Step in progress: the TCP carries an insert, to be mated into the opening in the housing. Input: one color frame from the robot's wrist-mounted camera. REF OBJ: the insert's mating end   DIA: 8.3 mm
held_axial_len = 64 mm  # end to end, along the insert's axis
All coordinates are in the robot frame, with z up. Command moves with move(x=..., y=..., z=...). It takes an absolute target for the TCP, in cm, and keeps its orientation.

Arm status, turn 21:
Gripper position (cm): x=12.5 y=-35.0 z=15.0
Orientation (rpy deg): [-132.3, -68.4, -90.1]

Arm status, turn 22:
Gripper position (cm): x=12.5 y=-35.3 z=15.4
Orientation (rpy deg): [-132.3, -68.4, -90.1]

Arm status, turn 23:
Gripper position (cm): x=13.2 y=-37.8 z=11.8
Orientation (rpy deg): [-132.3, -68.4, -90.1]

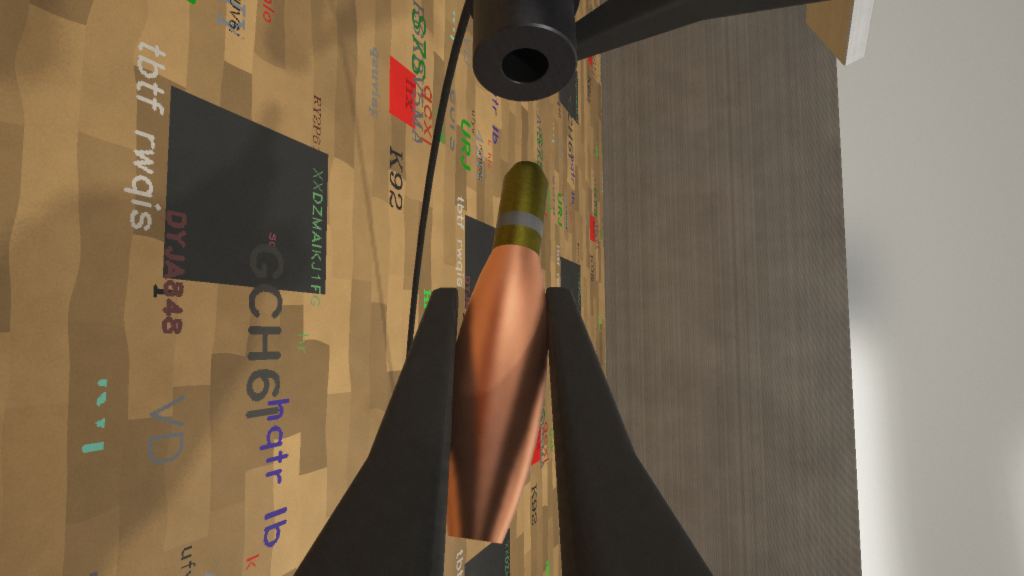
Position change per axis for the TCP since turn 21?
x=0.7 y=-2.8 z=-3.2
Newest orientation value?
[-132.3, -68.4, -90.1]
